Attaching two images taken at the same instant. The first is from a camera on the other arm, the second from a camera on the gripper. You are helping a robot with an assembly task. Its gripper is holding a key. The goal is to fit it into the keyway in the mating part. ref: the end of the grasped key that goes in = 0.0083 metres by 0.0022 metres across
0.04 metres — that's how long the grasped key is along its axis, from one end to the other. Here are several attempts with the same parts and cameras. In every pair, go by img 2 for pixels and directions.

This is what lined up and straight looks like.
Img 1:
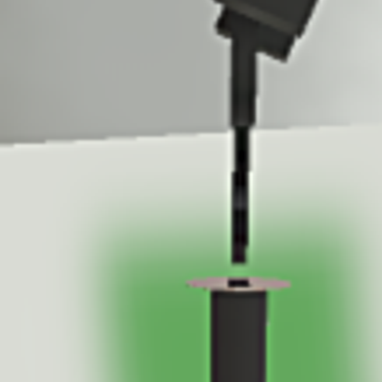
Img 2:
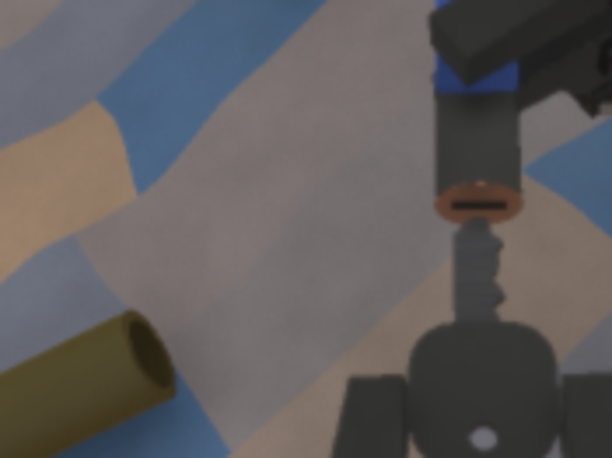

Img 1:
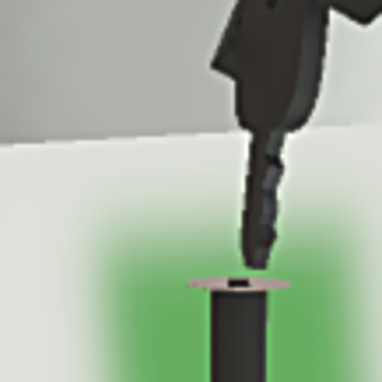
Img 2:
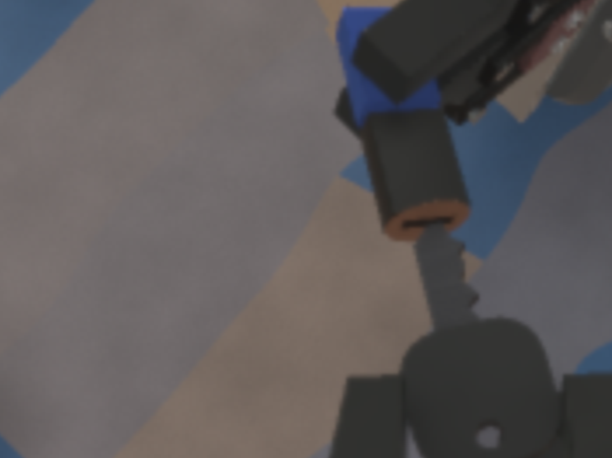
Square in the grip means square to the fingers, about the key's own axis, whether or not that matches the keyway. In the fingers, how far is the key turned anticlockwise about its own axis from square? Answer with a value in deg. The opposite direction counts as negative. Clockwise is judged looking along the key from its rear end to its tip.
3

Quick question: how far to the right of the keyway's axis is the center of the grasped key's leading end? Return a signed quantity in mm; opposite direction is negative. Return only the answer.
1

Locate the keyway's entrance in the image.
(427, 222)

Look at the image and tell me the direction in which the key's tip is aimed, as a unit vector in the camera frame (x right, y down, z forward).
[-0.21, -0.88, 0.43]

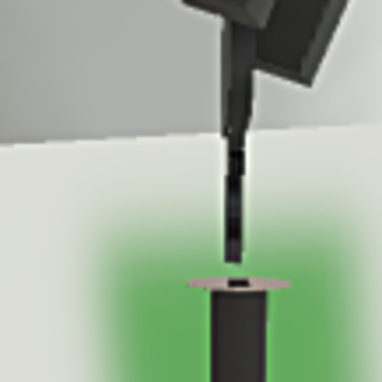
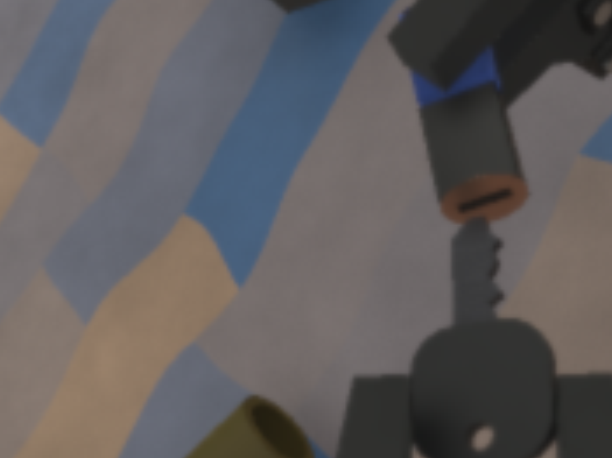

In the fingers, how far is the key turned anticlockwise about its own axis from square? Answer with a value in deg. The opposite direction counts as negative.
20

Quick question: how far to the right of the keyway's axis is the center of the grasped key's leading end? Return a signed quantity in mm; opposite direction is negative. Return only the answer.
-2

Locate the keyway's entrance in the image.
(484, 200)

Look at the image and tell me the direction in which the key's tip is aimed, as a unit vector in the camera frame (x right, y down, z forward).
[0.02, -0.91, 0.40]

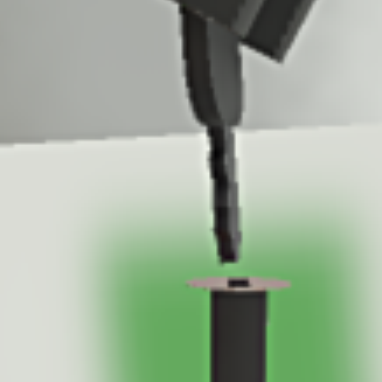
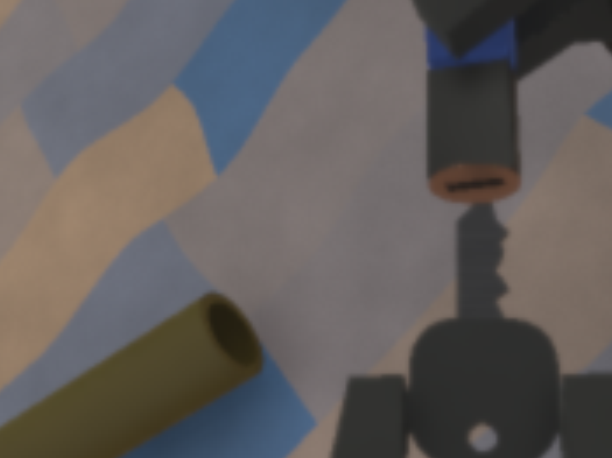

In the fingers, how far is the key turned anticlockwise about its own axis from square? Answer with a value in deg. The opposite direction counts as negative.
0

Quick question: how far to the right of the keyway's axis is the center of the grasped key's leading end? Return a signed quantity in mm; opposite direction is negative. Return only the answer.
1

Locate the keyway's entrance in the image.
(475, 184)

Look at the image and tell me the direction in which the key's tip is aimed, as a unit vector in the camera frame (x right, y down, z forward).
[0.03, -0.97, 0.23]

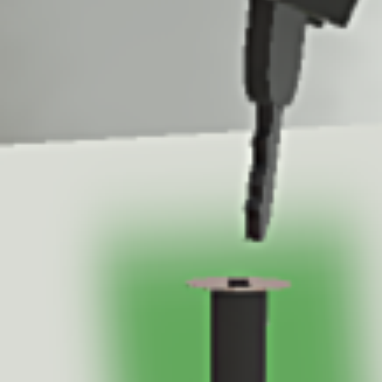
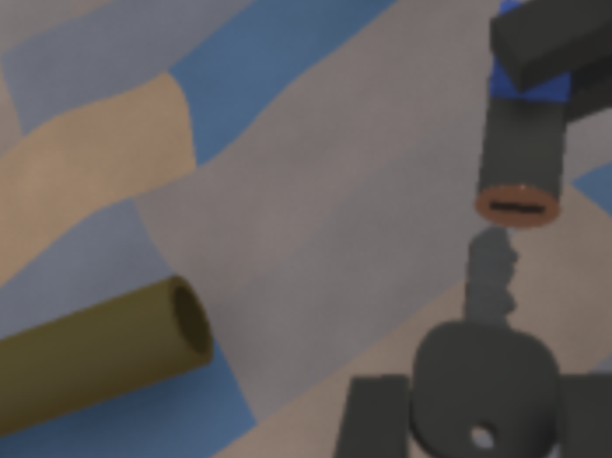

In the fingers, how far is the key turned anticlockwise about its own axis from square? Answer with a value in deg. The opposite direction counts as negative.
-15

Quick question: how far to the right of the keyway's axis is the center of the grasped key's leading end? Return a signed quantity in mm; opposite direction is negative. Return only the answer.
-3

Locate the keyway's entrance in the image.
(517, 207)

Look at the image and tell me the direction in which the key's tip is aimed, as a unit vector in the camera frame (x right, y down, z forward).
[0.11, -0.87, 0.48]

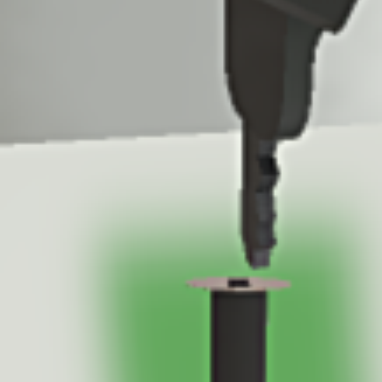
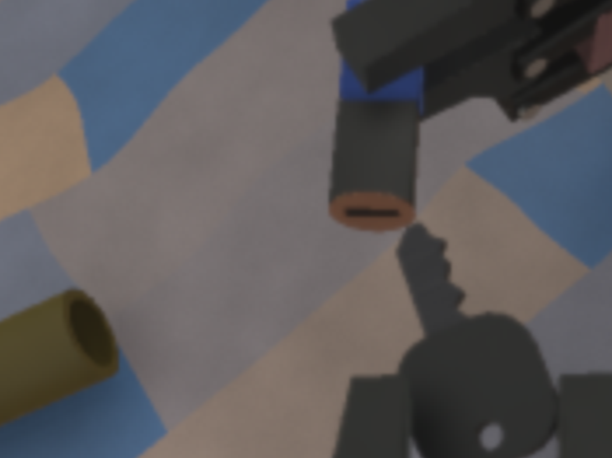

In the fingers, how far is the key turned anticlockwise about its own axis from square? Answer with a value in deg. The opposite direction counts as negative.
17

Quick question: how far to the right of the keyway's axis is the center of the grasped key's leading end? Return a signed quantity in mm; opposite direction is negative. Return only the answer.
7

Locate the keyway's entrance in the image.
(372, 212)

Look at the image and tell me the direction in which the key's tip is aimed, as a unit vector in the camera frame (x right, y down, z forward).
[-0.30, -0.88, 0.38]
